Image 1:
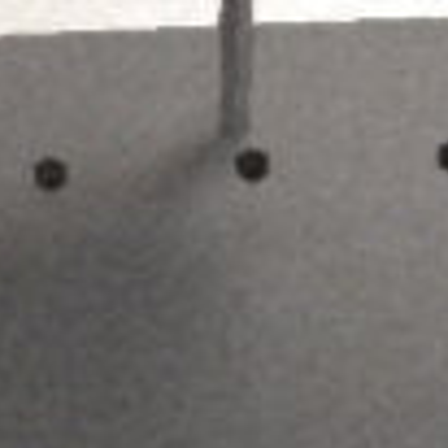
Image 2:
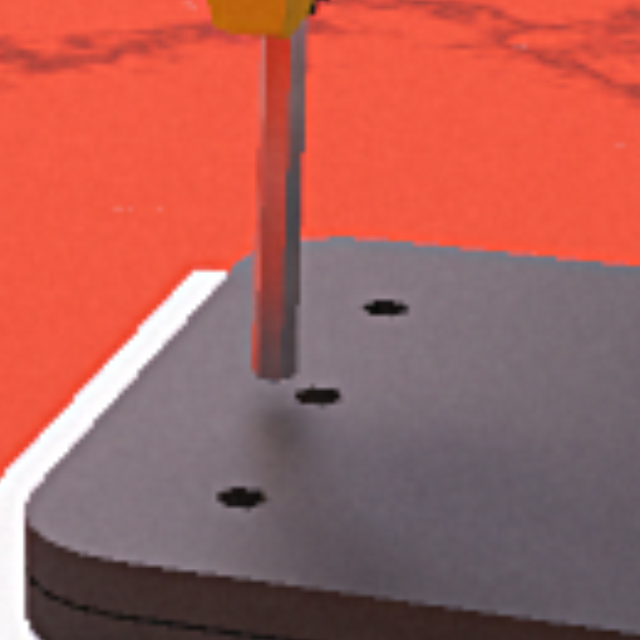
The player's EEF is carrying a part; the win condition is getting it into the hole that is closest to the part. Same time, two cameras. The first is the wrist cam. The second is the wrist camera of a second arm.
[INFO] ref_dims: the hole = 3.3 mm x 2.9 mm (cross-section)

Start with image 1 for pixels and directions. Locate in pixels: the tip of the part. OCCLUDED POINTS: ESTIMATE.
(233, 125)
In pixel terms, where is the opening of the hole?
(252, 165)
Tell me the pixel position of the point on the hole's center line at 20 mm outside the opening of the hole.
(268, 25)
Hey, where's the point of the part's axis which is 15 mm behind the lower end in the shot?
(236, 25)
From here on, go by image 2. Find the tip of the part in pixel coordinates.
(273, 373)
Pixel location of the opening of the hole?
(318, 396)
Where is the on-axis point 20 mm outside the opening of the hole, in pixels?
(321, 99)
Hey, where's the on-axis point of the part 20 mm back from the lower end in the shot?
(282, 78)
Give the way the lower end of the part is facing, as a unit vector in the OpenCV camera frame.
[0.00, 0.96, 0.29]
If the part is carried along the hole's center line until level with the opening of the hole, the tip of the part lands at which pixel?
(273, 400)
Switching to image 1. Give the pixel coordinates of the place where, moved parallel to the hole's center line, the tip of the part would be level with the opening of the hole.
(232, 137)
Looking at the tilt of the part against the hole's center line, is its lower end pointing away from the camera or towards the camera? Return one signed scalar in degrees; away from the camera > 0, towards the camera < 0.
+2
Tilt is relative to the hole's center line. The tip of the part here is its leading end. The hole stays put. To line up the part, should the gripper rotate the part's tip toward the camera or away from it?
Rotate the tip 2° toward the camera.
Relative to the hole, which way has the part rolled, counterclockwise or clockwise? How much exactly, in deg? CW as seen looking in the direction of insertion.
Unclear from this view: somewhere between 4° clockwise and 25° counterclockwise. I'd look again from closer, or from another side.
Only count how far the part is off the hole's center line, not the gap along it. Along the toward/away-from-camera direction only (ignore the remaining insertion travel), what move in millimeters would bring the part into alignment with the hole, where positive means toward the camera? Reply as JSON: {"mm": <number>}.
{"mm": 2.3}
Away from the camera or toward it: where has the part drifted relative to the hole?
Away from it
